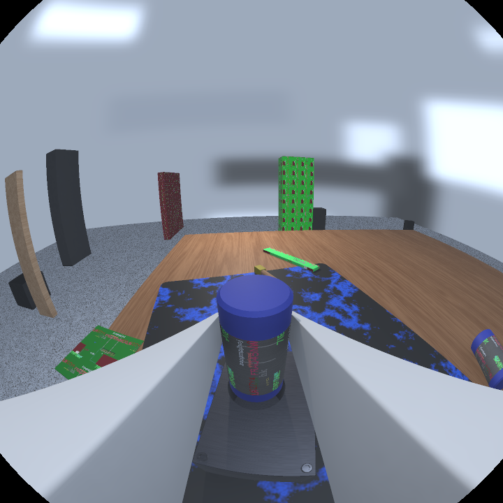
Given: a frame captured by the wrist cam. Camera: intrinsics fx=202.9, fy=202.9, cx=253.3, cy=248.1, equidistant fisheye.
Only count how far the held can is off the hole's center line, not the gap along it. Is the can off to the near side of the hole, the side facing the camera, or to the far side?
far

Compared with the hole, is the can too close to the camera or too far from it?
Too far

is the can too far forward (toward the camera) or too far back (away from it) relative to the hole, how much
too far back, 1.5 mm
